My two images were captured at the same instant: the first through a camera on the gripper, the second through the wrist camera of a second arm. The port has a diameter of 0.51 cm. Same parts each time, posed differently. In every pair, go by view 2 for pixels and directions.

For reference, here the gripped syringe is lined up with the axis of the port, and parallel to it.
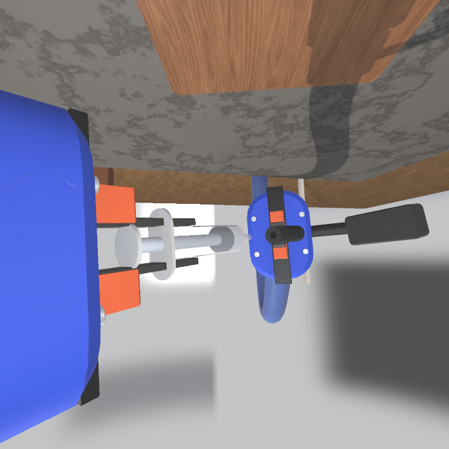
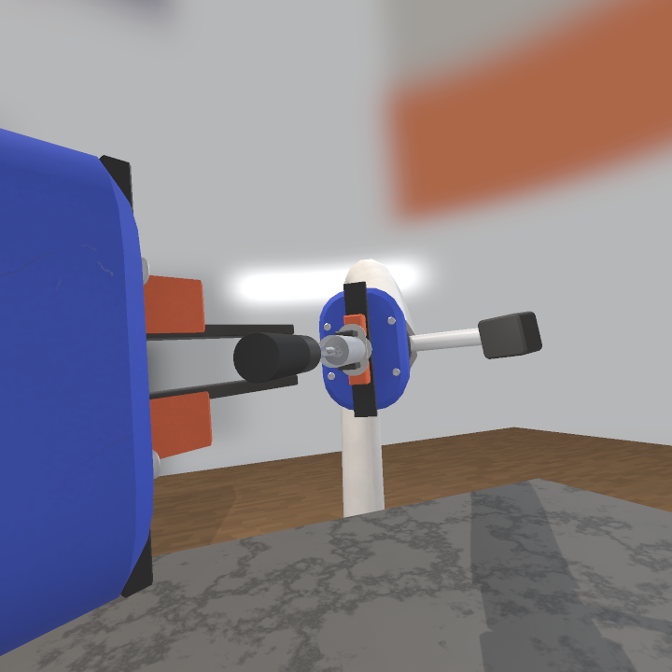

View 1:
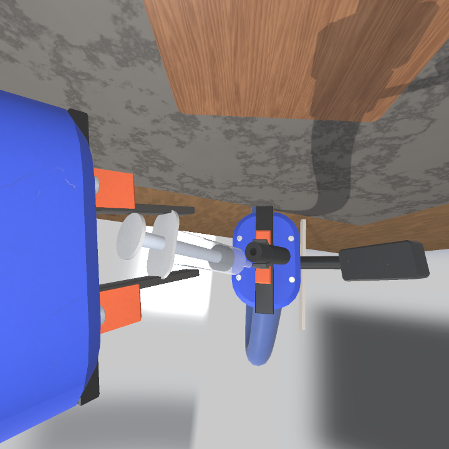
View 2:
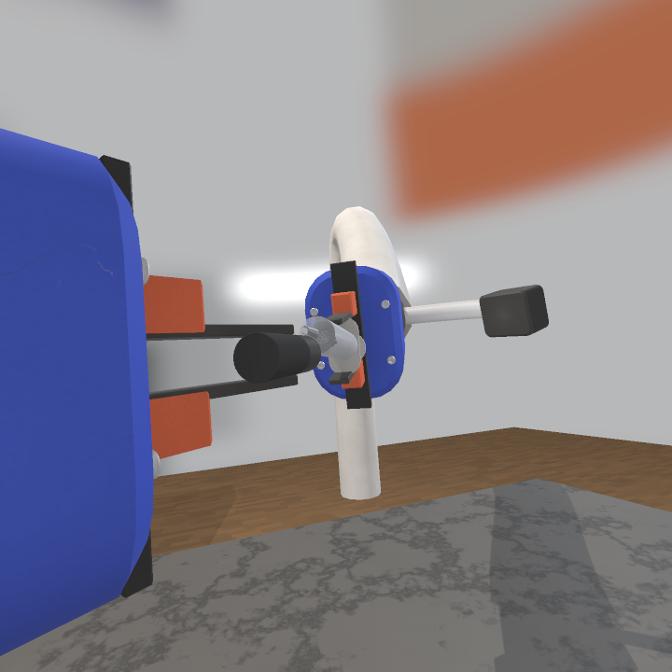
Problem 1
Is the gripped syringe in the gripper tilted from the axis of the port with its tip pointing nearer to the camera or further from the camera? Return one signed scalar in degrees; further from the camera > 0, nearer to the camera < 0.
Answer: 1

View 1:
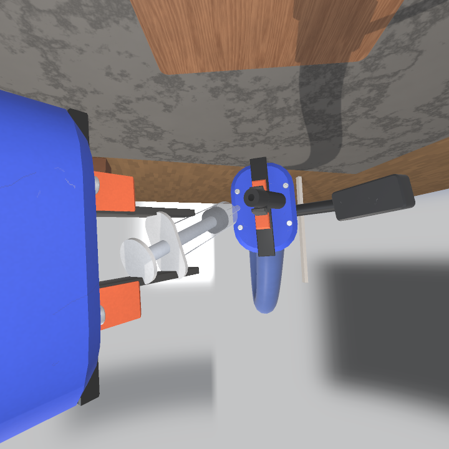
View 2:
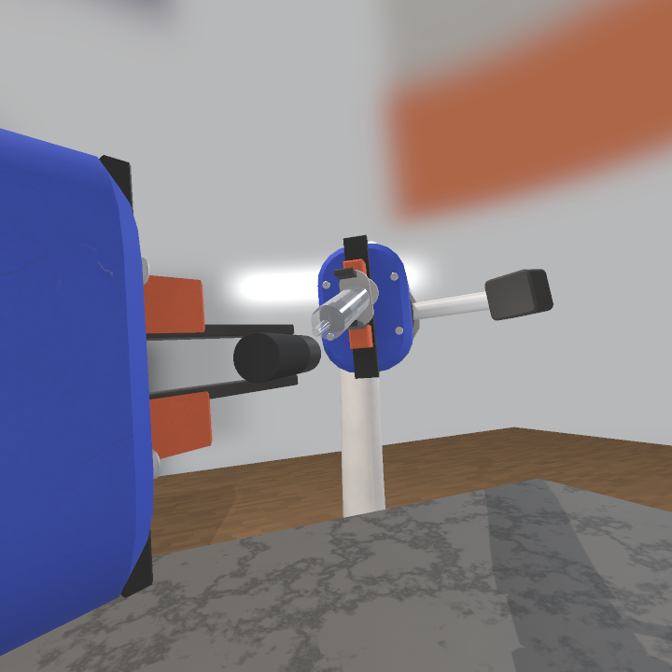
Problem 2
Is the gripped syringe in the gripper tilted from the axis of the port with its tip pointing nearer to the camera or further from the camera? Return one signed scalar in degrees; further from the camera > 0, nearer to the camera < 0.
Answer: 5

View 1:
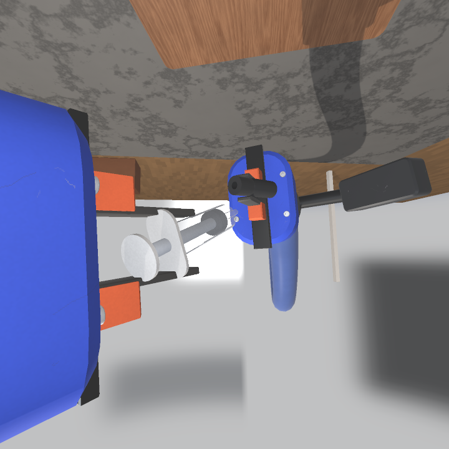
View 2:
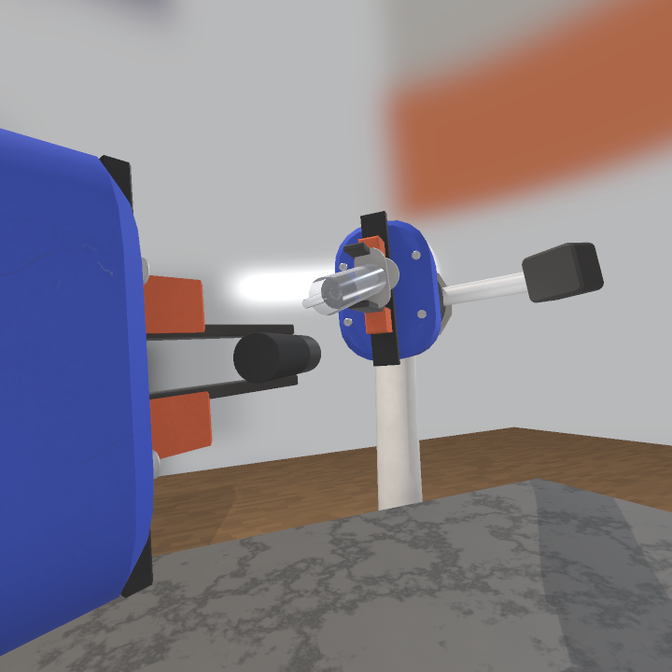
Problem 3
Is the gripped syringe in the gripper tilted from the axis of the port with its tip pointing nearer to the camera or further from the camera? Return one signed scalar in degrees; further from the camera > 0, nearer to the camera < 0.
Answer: 12

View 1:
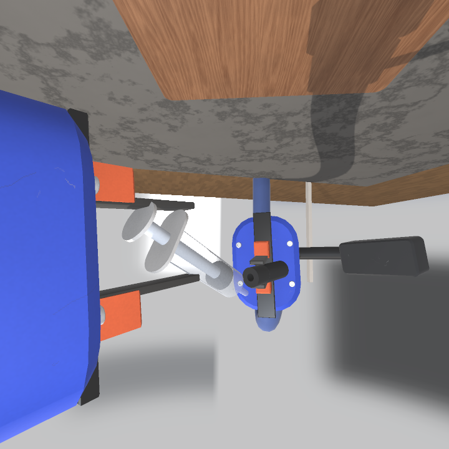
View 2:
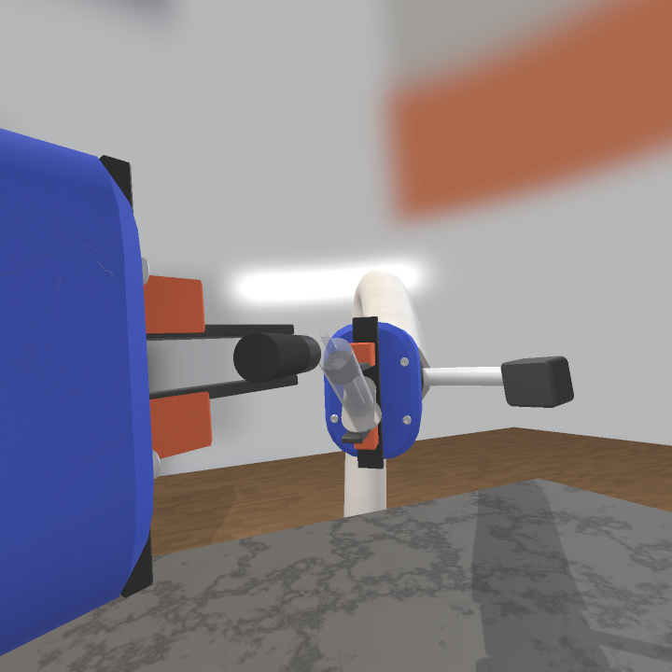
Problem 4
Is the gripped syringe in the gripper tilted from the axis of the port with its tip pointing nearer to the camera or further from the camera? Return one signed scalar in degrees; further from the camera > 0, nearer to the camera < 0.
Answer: 4
